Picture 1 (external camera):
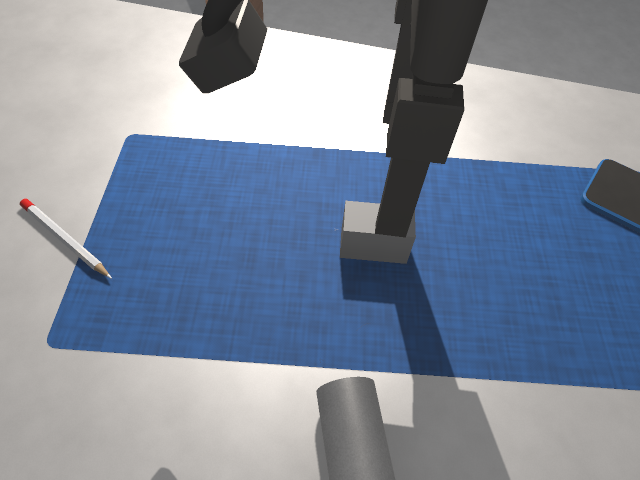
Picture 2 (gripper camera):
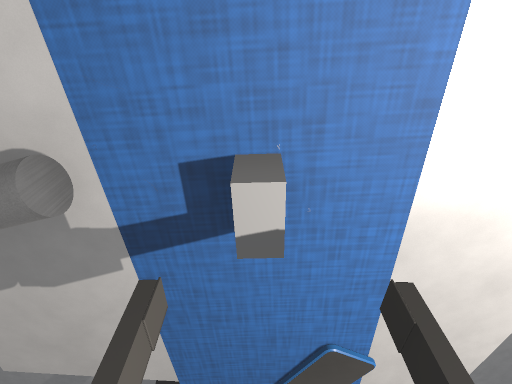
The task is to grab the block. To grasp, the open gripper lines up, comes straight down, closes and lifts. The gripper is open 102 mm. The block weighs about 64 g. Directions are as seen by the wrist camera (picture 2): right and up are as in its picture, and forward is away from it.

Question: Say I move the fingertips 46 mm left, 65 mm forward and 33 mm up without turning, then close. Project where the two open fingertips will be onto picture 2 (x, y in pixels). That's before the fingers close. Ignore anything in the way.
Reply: (129, 211) and (275, 212)

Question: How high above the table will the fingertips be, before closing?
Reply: 16 mm

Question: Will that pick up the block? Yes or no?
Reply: No
